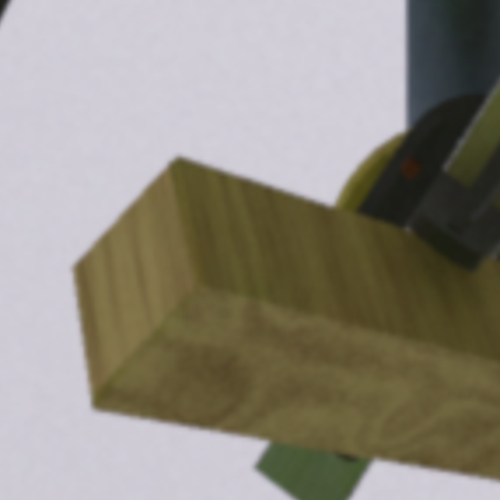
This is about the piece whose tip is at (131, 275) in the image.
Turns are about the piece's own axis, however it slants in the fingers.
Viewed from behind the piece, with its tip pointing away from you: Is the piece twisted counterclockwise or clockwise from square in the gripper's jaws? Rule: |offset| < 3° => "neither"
counterclockwise
